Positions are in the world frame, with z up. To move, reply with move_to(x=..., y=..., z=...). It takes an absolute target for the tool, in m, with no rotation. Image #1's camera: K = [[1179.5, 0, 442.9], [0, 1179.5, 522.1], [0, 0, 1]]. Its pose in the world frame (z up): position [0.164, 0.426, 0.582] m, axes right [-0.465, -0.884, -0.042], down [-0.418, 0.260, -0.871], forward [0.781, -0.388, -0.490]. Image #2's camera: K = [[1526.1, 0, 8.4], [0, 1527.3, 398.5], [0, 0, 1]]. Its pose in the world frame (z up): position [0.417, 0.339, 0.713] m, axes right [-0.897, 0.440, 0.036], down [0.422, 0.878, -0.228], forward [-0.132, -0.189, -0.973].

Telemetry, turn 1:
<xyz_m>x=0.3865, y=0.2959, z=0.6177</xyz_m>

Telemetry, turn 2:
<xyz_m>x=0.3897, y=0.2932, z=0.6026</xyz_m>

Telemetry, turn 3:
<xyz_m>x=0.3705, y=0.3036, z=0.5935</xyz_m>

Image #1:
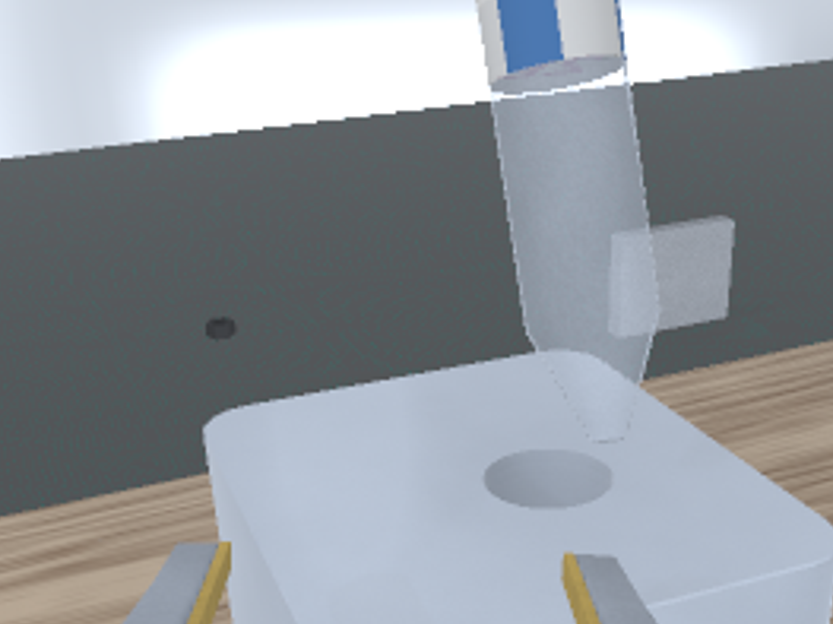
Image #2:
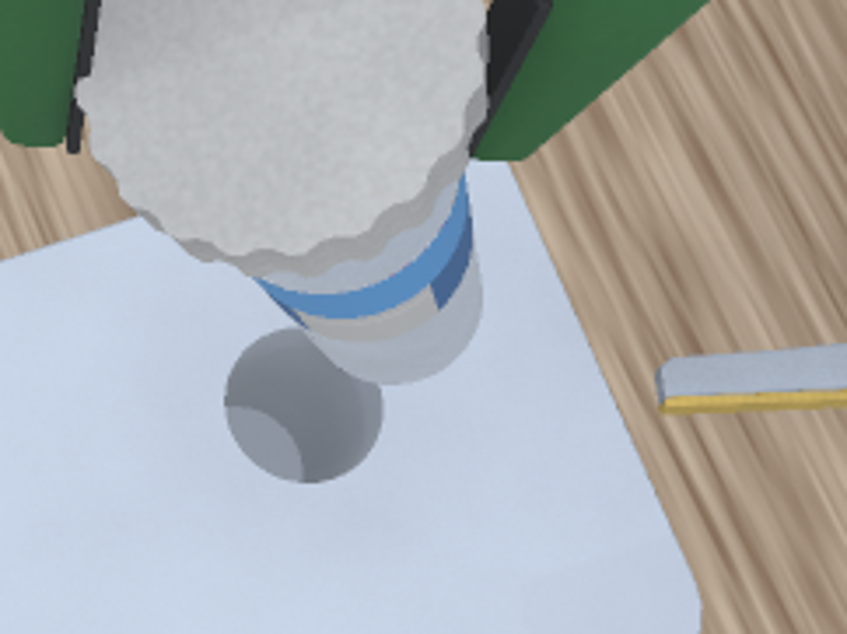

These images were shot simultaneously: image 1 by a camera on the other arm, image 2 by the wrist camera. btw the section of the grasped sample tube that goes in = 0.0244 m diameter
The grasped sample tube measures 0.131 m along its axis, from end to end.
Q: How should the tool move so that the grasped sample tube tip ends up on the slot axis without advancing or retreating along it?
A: move_to(x=0.3866, y=0.3067, z=0.5935)
